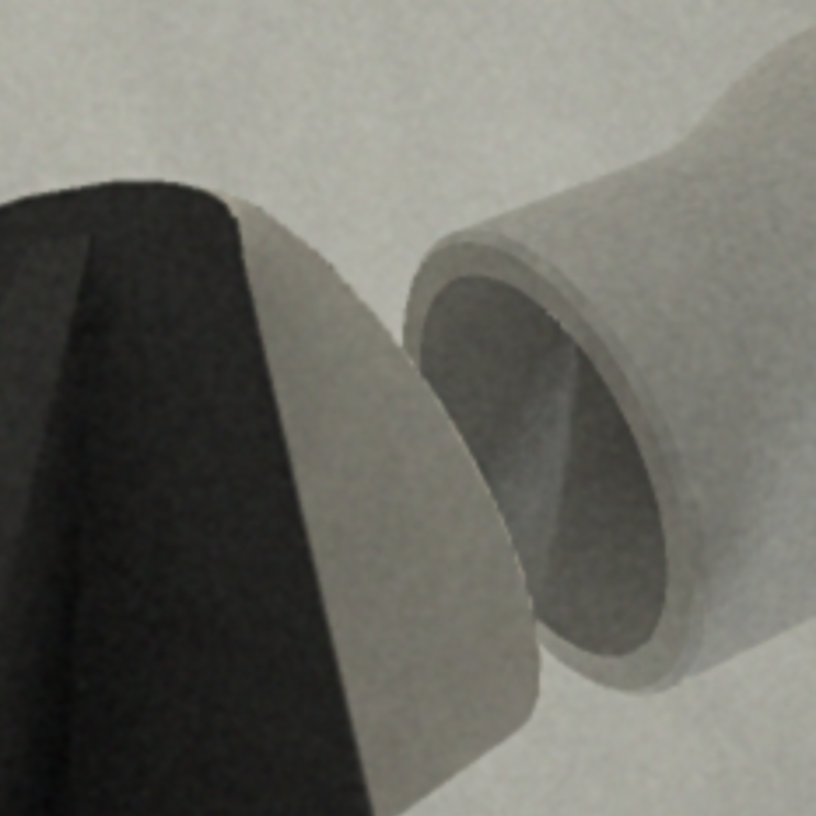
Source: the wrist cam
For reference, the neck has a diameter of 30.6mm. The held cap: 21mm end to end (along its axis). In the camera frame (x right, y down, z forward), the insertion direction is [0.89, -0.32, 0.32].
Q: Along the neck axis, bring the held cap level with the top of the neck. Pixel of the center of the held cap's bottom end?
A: (503, 391)
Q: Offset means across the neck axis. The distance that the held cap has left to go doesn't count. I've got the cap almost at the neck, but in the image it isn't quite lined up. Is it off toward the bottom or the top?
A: top
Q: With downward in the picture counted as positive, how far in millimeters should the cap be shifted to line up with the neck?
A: +4.9 mm
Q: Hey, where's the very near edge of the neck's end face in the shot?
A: (649, 422)
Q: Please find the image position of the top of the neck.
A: (532, 466)
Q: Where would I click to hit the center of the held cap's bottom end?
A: (332, 462)
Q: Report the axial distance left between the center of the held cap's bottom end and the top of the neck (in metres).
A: 0.0123
